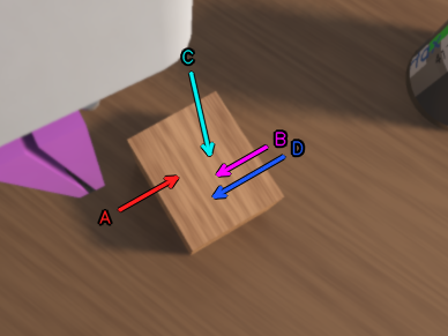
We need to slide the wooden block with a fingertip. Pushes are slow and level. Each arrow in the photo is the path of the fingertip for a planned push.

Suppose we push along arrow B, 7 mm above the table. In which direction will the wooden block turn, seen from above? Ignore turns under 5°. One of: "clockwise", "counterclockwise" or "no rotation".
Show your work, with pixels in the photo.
The push goes from (266, 147) to (218, 174).
In the photo, it goes mostly left.
The center of mass is at (202, 177). Projected to the push's height, it's at (201, 182).
The push's line passes through the center of mass.
Pushing left, through the center of mass, slides it with almost no turn.
Answer: no rotation
